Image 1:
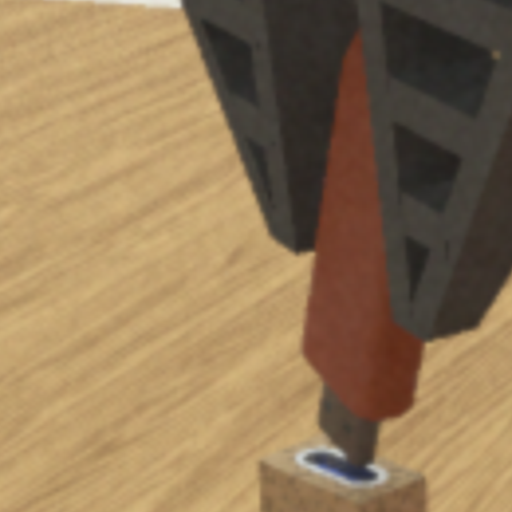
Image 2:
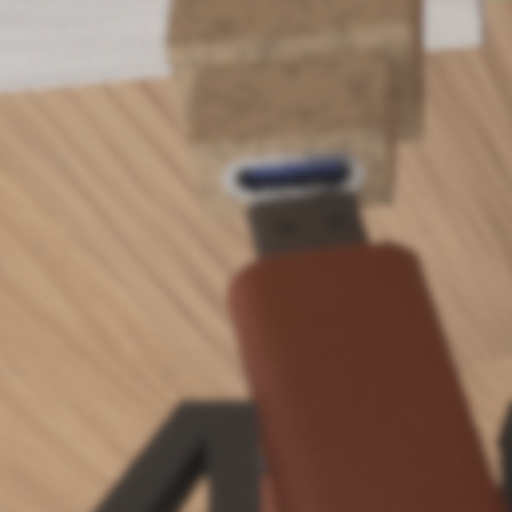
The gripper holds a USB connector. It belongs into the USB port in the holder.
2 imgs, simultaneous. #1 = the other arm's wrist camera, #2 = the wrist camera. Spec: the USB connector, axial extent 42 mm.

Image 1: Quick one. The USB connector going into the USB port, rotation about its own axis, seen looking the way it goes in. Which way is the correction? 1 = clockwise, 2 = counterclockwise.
2
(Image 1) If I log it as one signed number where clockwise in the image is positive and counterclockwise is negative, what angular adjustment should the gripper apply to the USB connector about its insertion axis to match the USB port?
-12.4°
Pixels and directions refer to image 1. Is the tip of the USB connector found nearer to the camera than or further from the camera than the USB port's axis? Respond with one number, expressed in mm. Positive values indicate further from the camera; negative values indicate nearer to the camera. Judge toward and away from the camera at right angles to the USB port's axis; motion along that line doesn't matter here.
-0.4
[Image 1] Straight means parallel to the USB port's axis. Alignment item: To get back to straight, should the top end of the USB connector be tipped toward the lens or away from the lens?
The top end should be tipped 11.4° away from the lens.
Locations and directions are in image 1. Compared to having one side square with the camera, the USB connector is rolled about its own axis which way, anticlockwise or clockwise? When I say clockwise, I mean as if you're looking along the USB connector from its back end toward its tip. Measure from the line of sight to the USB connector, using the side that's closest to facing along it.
anticlockwise
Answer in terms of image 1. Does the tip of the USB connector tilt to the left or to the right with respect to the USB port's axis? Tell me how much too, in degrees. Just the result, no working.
left, 9.8°
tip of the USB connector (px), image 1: x=344, y=443
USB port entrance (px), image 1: x=340, y=467
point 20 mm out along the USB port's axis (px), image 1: x=332, y=262
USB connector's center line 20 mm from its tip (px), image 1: x=376, y=255
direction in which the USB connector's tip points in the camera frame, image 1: [-0.14, 0.83, 0.54]
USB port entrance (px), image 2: x=293, y=176
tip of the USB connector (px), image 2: x=299, y=202
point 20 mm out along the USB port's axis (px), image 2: x=279, y=406
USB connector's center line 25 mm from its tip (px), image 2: x=384, y=491
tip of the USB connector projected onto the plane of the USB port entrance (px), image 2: x=301, y=175
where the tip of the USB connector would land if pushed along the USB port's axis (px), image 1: x=345, y=469
